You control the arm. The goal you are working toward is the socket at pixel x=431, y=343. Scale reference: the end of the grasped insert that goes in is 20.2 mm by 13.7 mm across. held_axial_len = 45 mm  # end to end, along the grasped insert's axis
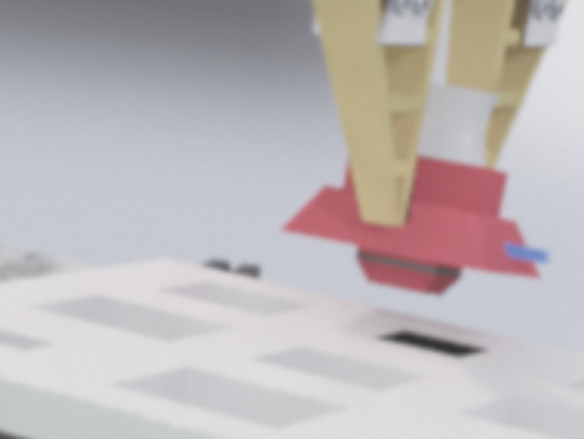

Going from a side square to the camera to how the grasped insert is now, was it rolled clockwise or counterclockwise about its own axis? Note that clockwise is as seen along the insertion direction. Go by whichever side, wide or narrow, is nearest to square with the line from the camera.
Clockwise
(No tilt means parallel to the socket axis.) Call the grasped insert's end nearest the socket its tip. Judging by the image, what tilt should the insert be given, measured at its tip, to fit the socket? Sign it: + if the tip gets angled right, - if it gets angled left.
3°
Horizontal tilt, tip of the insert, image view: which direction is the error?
Left
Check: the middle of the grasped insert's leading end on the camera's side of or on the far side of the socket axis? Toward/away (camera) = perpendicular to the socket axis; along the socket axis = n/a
Far side
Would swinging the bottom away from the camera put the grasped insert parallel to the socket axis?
Yes
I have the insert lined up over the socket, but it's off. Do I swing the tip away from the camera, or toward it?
Away from the camera.
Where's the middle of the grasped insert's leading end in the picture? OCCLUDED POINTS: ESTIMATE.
[404, 289]
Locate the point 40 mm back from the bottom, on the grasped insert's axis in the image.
[438, 107]
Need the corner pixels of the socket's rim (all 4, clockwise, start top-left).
[371, 337], [404, 329], [491, 349], [460, 358]
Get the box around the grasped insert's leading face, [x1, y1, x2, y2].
[367, 282, 441, 295]
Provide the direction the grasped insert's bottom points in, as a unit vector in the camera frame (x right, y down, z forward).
[-0.18, 0.96, 0.23]
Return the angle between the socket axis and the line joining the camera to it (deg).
79 degrees
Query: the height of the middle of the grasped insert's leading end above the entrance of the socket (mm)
6 mm
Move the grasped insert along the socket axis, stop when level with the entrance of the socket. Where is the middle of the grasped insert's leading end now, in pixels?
[401, 317]
